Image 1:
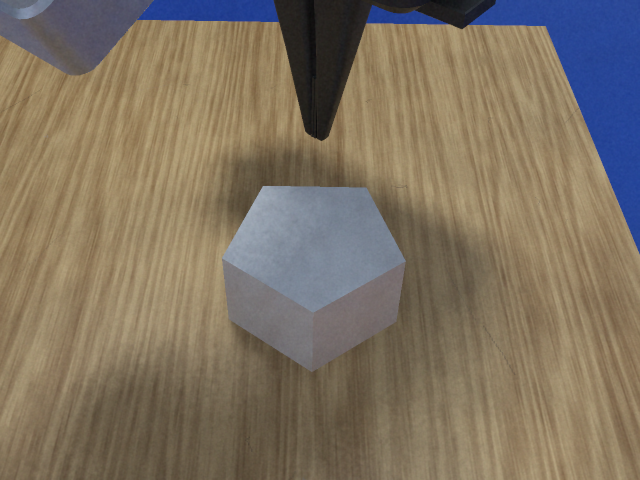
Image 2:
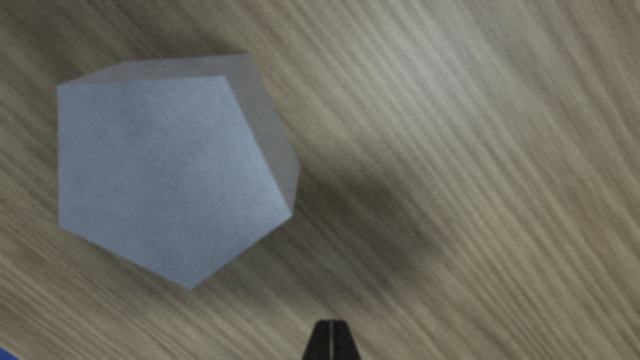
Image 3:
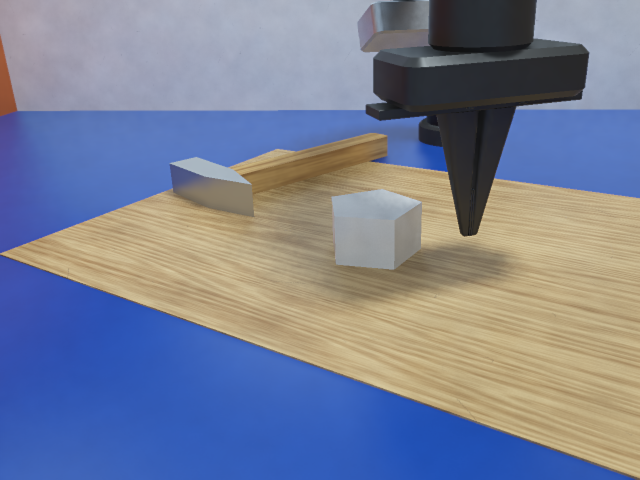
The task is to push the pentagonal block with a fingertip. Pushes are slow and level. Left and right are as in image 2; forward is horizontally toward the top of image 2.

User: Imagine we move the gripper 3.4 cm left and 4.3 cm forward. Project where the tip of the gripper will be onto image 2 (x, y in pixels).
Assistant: (218, 211)

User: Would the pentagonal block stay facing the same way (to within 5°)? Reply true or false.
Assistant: true
